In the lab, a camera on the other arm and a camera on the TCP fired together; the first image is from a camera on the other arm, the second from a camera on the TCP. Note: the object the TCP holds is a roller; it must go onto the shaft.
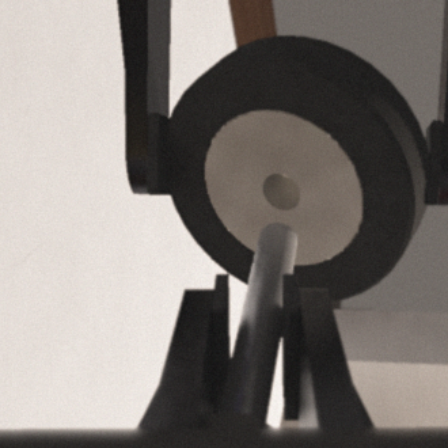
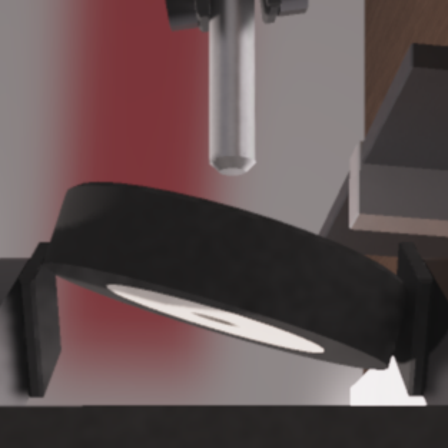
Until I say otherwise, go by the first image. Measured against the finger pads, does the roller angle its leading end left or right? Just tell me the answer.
left

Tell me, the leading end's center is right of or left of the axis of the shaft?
left

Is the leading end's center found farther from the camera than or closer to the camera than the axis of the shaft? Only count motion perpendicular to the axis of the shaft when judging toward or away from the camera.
closer

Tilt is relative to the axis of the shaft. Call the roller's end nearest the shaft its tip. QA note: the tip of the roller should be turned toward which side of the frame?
Right

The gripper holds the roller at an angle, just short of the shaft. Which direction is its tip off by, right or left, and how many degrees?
Left, 16 degrees

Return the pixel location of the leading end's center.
x=281, y=192

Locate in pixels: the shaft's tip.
x=279, y=234

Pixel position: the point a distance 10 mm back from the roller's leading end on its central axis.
x=302, y=167

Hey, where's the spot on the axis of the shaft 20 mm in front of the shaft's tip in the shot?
x=290, y=175

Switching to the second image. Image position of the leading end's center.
x=237, y=243

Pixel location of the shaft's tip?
x=232, y=171

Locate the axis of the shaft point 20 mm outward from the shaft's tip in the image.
x=232, y=313

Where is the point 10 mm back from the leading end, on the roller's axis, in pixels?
x=216, y=313

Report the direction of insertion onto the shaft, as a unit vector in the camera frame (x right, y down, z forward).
[0.00, -0.99, 0.14]

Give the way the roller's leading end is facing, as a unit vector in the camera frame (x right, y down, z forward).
[0.28, -0.95, 0.12]

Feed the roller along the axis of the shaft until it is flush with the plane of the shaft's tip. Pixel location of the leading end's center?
x=237, y=168

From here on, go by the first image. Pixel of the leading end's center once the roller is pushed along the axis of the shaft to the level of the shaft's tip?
x=274, y=224

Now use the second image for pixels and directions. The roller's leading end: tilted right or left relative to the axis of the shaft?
right

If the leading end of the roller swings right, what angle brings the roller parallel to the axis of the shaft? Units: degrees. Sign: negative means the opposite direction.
-17
